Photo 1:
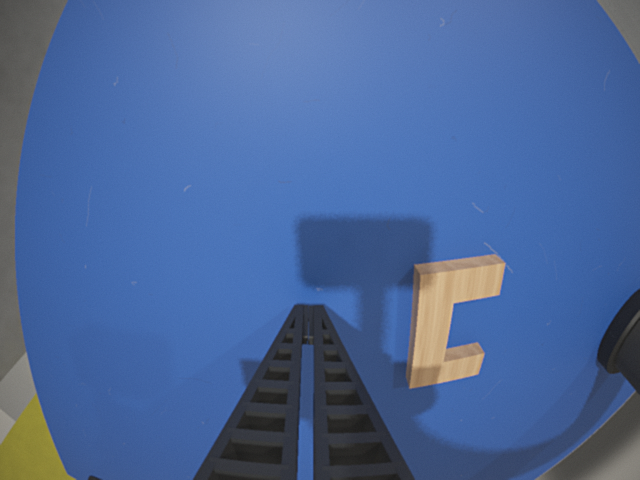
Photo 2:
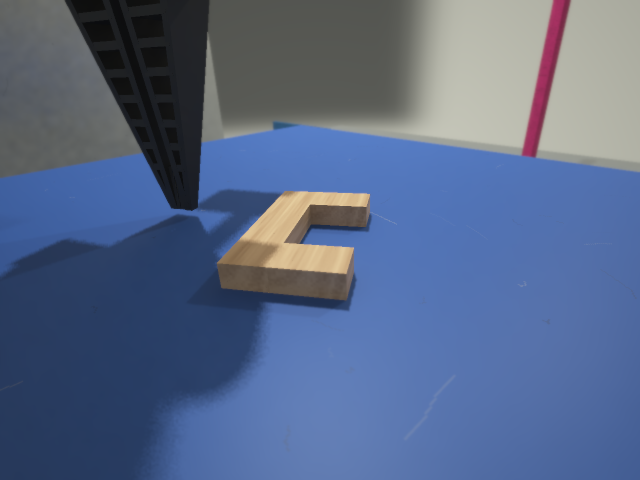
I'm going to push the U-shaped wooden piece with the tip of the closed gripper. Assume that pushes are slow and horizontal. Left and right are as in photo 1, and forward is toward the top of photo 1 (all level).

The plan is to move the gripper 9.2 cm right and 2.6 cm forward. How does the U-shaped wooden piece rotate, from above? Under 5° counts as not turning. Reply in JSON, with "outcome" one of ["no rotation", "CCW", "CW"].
{"outcome": "CW"}
